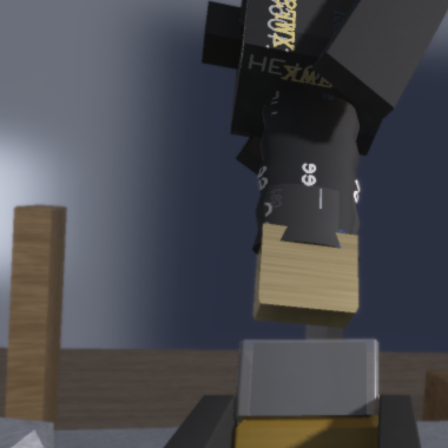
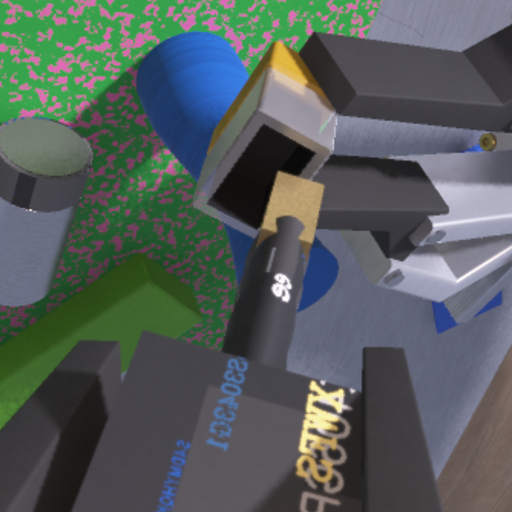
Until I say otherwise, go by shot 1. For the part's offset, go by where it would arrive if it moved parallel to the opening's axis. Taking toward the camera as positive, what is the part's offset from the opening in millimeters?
6 mm
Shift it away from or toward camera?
Away
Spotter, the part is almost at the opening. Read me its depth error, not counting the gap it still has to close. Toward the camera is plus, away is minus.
+6 mm
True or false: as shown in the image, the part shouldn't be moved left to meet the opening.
True
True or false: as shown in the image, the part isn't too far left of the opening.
False
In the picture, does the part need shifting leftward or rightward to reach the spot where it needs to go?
It needs shifting rightward.
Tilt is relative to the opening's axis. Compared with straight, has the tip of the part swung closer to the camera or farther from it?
closer
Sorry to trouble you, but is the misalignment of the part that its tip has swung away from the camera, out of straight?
No
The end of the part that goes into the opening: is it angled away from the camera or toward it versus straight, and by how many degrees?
Toward the camera, 3°
